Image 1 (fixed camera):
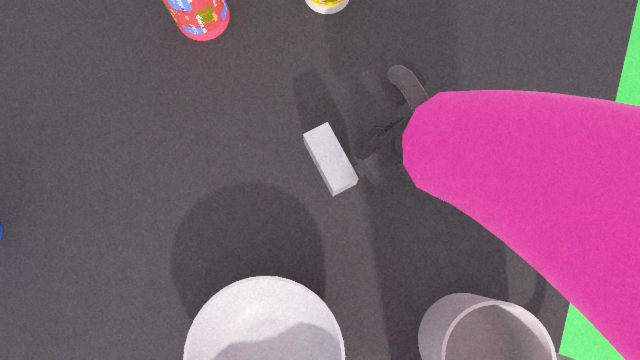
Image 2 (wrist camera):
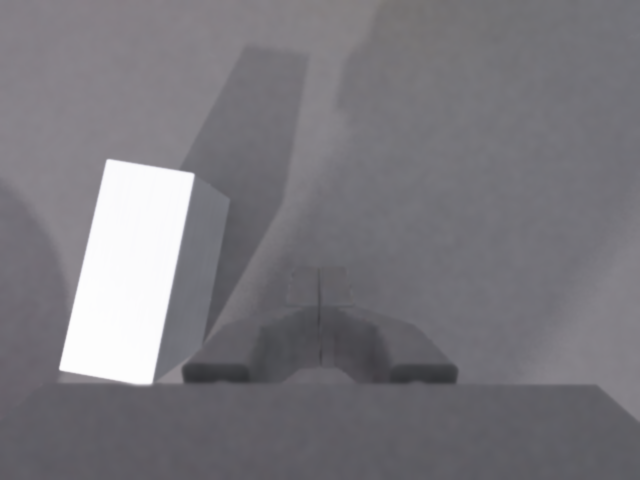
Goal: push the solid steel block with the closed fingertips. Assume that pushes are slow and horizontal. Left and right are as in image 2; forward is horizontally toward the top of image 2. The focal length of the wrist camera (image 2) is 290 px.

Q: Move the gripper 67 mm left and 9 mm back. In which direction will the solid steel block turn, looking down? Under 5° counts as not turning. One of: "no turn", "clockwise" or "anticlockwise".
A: clockwise

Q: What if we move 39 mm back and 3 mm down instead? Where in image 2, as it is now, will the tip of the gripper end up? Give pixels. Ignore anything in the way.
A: [320, 400]

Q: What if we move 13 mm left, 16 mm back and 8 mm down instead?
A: [285, 333]
